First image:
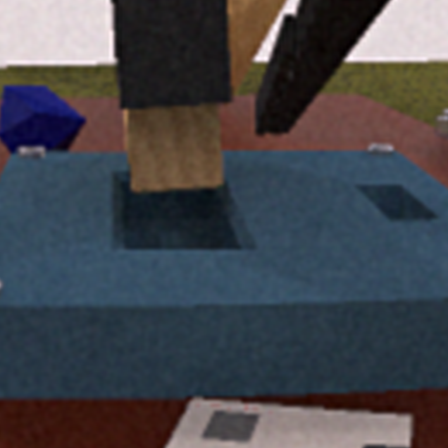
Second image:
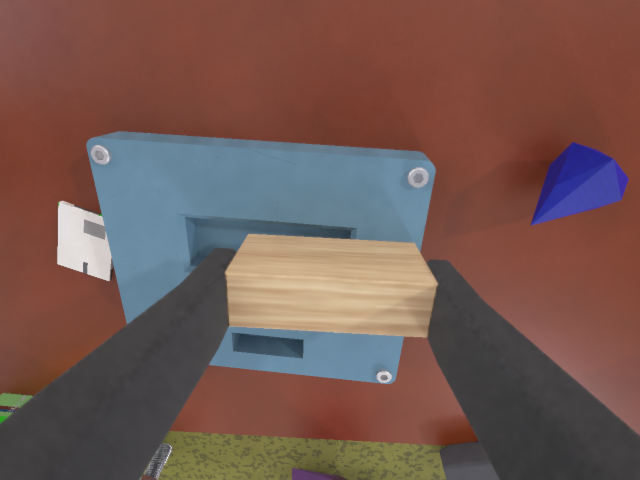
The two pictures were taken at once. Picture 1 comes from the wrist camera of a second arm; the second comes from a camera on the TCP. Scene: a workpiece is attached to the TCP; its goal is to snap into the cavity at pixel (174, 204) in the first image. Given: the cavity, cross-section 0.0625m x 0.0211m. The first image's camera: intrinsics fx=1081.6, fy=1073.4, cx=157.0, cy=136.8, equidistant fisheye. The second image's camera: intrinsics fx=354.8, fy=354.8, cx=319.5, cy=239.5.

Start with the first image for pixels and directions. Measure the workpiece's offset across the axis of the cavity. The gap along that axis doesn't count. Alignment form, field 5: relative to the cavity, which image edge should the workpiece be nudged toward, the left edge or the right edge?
Right edge
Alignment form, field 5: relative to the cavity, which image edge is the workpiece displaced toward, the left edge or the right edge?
Left edge
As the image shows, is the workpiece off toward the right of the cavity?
No
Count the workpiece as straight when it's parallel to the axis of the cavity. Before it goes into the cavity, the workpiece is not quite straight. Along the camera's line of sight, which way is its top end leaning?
Away from the camera
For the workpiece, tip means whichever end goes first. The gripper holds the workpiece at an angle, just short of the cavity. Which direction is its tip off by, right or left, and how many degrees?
Right, 4 degrees
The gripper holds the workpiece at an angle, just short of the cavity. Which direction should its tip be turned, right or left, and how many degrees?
Left, 4 degrees
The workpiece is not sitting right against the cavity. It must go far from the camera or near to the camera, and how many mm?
Near to the camera, by 24.3 mm.
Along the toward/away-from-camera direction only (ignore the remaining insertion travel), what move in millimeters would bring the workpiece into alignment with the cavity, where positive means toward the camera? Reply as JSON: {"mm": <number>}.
{"mm": 24.3}
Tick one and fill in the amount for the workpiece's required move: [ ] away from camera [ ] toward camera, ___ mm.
Toward camera, 24.3 mm
